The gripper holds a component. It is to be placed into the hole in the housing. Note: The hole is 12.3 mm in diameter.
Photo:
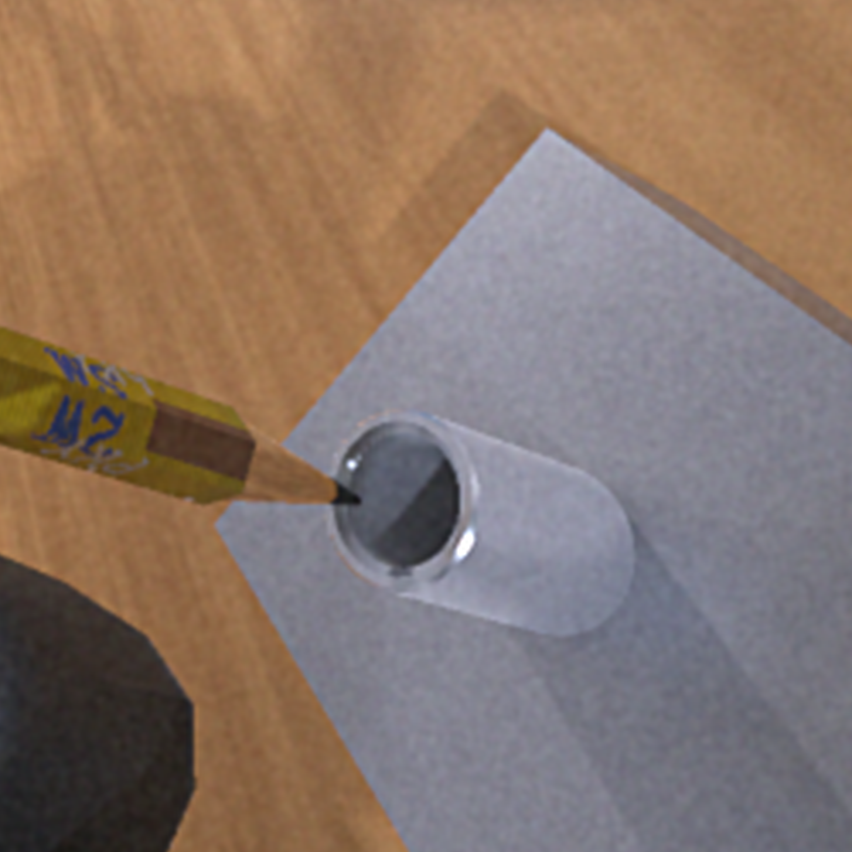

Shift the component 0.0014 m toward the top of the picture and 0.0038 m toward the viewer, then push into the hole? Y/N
Yes. It's already straight, so go ahead.
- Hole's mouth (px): (394, 497)
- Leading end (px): (357, 500)
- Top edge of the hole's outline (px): (409, 432)
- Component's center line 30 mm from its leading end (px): (119, 424)
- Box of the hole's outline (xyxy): [340, 431, 453, 566]
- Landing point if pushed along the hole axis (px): (358, 501)
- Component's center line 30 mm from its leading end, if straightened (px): (116, 425)
